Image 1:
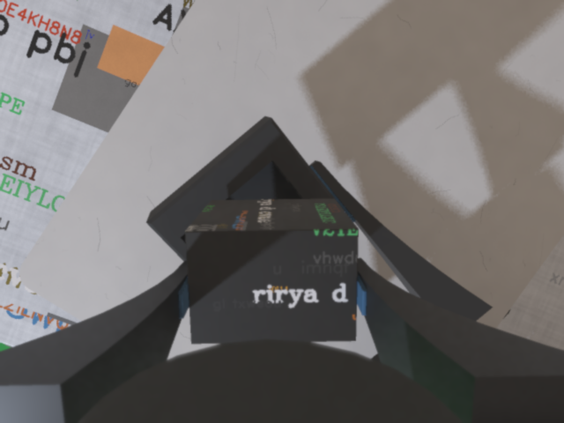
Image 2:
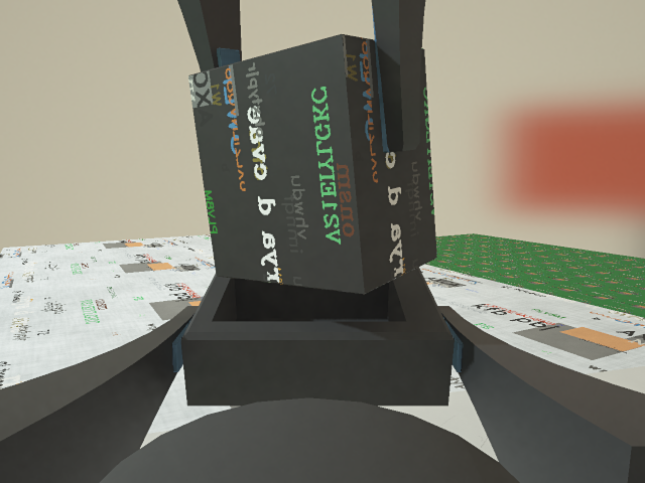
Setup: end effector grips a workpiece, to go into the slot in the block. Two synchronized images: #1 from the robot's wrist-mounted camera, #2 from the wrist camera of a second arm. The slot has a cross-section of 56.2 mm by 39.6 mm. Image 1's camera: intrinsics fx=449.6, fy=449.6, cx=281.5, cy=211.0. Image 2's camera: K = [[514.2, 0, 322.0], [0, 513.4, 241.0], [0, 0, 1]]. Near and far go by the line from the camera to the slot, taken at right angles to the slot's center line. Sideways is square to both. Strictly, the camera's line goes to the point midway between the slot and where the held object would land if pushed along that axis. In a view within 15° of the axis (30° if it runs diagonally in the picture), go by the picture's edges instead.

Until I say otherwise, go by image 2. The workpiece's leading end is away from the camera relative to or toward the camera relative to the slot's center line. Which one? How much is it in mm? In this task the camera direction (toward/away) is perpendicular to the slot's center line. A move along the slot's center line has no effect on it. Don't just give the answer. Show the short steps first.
Image 2: leading end at (324, 267), slot at (310, 293)
Image 1: leading end at (273, 241), slot at (253, 229)
Let g be the gap along the axis, d the offset away from image 2's camera, and s the offset to the right in image 2
s ≈ 4.5 mm
In image 2 it looks 7.6 mm out along the axis: 0.91 g + 0.41 d - 0.01 s = 7.6
In image 1 it looks 8.6 mm out along the axis: 0.3 g - 0.91 d - 0.28 s = 8.6
Solving: g = 11.6 mm, d = -7.0 mm
=> Toward, 7.0 mm
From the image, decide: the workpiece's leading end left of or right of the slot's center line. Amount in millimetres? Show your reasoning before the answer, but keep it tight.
Leading end at (324, 267), slot at (310, 293)
Gap along the axis ≈ 11.6 mm
Pushed straight in, it lands at (324, 302)
Its miss has a component of 14.2 px right
Scale that way ≈ 3.15 px/mm
Offset = 14.2 / 3.15 = 4.5 mm
=> Right, 4.5 mm
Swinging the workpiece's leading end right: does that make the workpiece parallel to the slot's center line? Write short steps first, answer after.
Leading end at (324, 267)
50 mm back along its center line: (307, 99)
If it were straight, that would be at (325, 97)
The difference has a component of 17.3 px left
At about 3.57 px/mm, that's 17.3 / 3.57 = 4.8 mm
Its back end leans asin(4.8 / 50) = 6° that way, so its leading end points right
=> No
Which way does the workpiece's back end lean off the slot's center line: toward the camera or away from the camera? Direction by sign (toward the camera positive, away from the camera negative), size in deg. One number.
-8
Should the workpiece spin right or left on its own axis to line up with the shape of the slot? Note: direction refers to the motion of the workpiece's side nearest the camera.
Right
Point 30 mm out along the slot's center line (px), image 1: (262, 249)
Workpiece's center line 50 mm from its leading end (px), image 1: (273, 277)
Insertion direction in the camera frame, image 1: [-0.18, -0.24, 0.95]
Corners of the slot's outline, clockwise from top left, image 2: (233, 270), (389, 270), (406, 321), (211, 321)
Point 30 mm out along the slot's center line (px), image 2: (309, 203)
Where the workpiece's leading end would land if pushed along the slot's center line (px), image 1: (269, 233)
